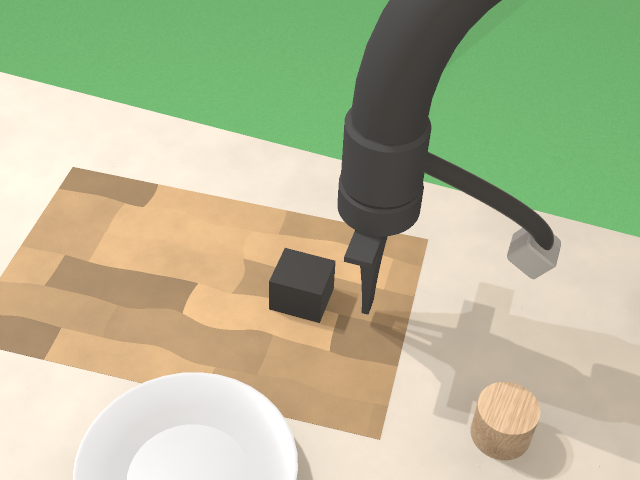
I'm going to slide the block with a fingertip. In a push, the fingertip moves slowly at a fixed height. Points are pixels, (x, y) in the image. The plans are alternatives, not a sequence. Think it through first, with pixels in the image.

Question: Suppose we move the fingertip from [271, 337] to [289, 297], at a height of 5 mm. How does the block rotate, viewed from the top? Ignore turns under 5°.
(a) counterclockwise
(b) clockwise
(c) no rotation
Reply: Center of mass: [302, 285]
Looking along the push, its line passes 9 mm left of the center of mass.
Pushing on the left turns it clockwise.
Answer: b

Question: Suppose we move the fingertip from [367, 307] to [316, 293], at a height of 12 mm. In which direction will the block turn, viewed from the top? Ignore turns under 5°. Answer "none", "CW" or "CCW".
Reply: Center of mass: [302, 285]
The line of the push goes through the center of mass.
That leaves almost no lever to turn it.
Answer: none

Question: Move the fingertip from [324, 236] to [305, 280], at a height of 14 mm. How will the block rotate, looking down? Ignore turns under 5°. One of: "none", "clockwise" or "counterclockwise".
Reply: Center of mass: [302, 285]
The line of the push goes through the center of mass.
That leaves almost no lever to turn it.
Answer: none

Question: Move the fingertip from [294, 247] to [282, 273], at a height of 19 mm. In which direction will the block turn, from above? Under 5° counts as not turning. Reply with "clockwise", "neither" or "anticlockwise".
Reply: Center of mass: [302, 285]
Looking along the push, its line passes 19 mm right of the center of mass.
Pushing on the right turns it counterclockwise.
Answer: anticlockwise

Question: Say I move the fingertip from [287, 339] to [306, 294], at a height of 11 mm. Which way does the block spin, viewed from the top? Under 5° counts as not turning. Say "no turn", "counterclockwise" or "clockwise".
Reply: Center of mass: [302, 285]
Looking along the push, its line passes 5 mm right of the center of mass.
Pushing on the right turns it counterclockwise.
Answer: counterclockwise

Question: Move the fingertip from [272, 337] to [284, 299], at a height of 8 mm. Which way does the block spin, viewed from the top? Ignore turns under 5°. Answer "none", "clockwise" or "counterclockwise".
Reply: Center of mass: [302, 285]
Looking along the push, its line passes 12 mm left of the center of mass.
Pushing on the left turns it clockwise.
Answer: clockwise
